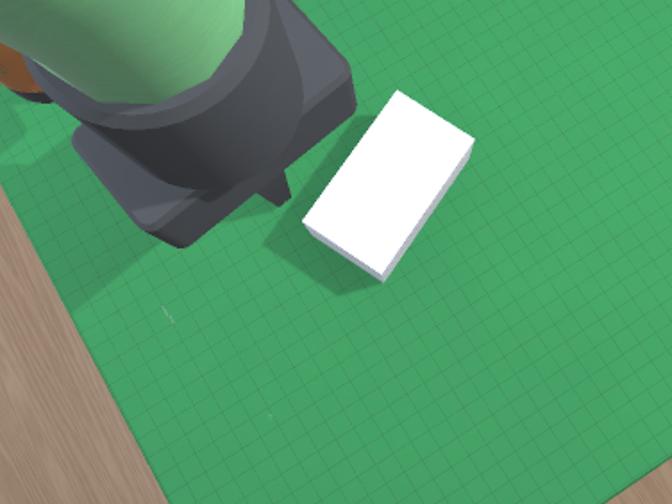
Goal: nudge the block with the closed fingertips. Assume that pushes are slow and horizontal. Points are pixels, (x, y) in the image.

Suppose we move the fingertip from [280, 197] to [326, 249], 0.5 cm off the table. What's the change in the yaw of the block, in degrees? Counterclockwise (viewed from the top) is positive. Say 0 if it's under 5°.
18
